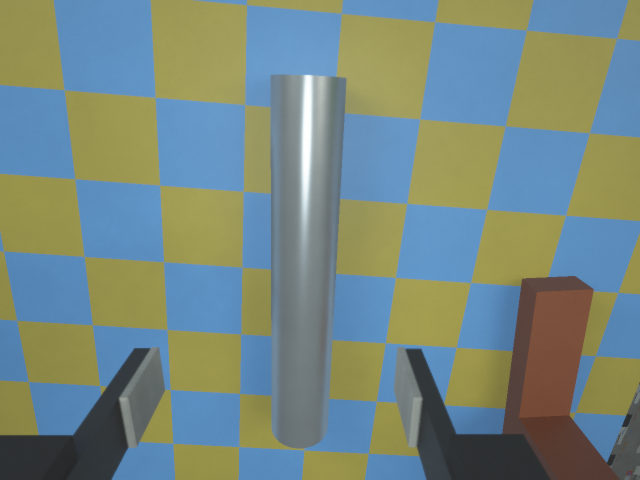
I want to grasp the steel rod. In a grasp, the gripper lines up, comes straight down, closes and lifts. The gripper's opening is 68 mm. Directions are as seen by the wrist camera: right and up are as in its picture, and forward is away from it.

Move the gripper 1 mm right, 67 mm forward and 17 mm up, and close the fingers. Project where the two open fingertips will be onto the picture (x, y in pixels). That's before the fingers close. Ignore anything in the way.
(220, 284) and (370, 284)

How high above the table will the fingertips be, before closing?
26 mm

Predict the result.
It slips out of the fingers as they lift.
